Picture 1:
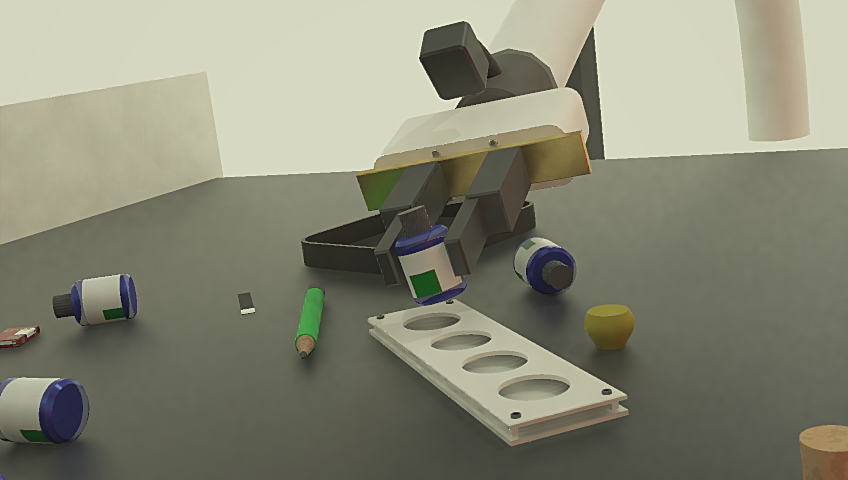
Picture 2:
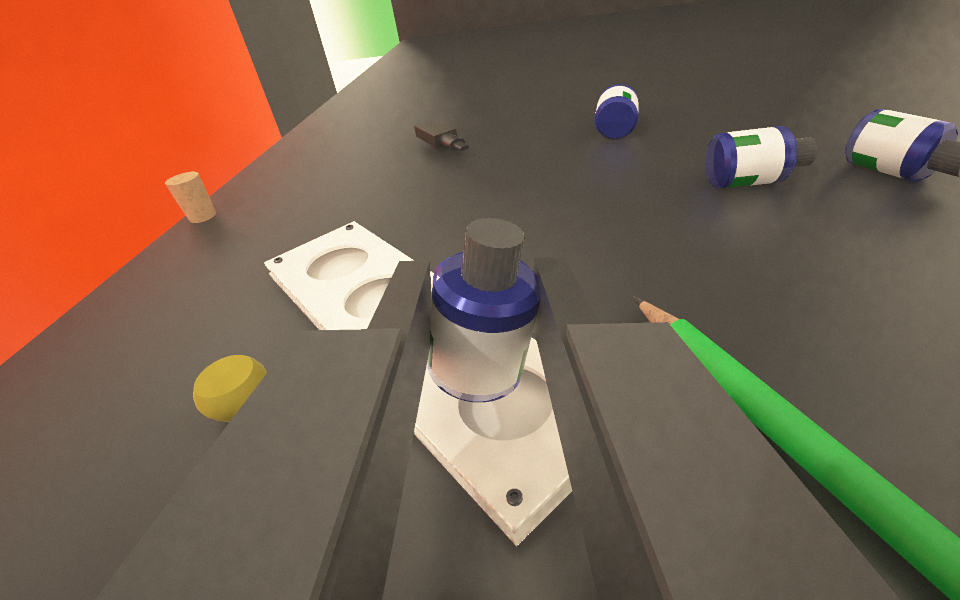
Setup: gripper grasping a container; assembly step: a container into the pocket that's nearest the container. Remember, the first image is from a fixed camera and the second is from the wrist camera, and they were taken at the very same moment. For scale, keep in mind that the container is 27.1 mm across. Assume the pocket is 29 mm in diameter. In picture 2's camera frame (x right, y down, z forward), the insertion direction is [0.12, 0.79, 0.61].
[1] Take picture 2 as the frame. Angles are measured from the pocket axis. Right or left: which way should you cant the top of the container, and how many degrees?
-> Left, 14 degrees

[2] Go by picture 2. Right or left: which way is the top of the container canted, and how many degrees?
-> Right, 14 degrees

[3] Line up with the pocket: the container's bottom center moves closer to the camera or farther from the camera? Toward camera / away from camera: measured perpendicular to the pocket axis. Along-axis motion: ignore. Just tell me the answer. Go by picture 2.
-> closer

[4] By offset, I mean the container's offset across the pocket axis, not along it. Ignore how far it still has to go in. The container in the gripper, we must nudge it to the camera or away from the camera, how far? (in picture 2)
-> To the camera, 1.8 mm.

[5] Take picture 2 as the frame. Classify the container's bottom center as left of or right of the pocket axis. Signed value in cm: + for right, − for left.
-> -0.75

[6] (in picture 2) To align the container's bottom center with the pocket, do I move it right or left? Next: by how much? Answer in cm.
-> right, 0.75 cm
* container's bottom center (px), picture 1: [442, 296]
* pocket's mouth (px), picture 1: [431, 321]
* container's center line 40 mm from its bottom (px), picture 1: [414, 220]
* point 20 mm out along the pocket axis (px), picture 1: [426, 282]
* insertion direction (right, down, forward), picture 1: [0.12, 0.97, 0.21]
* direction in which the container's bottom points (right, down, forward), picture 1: [0.34, 0.93, 0.12]
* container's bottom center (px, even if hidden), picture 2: [474, 369]
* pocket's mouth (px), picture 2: [505, 398]
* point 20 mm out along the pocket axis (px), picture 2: [498, 351]
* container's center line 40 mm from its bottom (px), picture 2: [492, 252]
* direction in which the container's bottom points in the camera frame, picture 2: [-0.12, 0.79, 0.60]
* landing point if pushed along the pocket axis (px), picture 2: [480, 398]
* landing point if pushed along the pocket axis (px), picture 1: [445, 321]
